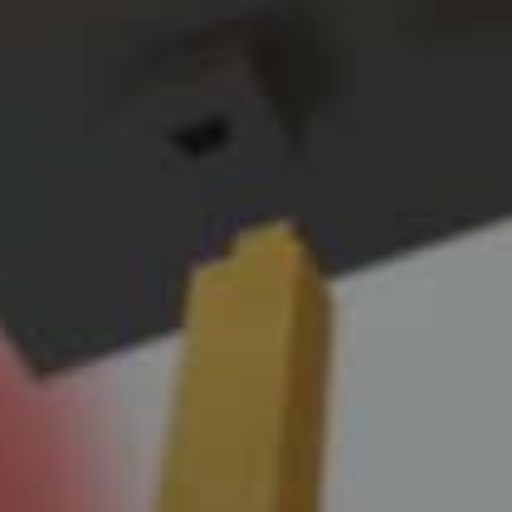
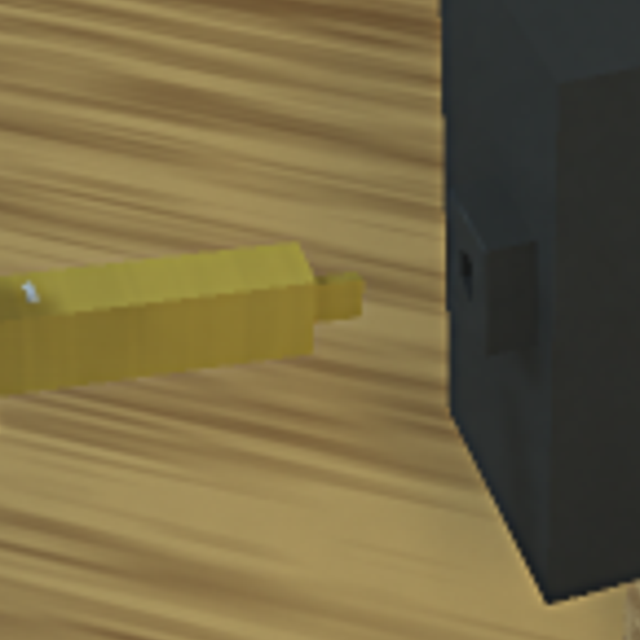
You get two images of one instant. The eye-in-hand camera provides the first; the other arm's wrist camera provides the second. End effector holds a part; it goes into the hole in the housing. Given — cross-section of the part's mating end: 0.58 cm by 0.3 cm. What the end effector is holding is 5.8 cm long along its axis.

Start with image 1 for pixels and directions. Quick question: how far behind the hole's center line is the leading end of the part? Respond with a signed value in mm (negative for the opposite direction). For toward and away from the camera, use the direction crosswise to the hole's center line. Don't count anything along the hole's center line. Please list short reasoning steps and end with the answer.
Image 1: tip at (270, 238), hole at (203, 138)
Image 2: tip at (359, 291), hole at (466, 272)
Let g be the gap along the axis, d the offset away from image 1's camera, and s the offset to the right in image 1
s ≈ 6.6 mm
In image 1 it looks 9.6 mm out along the axis: 0.57 g + 0.82 d - 0.03 s = 9.6
In image 2 it looks 13.2 mm out along the axis: 0.97 g + 0.11 d + 0.22 s = 13.2
Solving: g = 11.7 mm, d = 3.8 mm
So: 3.8
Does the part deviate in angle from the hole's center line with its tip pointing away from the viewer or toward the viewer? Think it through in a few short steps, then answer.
If it were straight, the part would be seen about 38° from end-on
It's seen about 41° from end-on
Its rear end leans 41 - 38 = 3° away from the viewer, so its tip points toward the viewer
So: Toward
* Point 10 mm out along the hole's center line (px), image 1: (202, 196)
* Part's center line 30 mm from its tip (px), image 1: (242, 475)
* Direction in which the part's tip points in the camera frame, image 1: [0.11, -0.51, 0.85]
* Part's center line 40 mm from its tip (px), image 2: (22, 333)
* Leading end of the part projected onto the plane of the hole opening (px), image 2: (450, 270)
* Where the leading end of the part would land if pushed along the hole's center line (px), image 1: (267, 168)
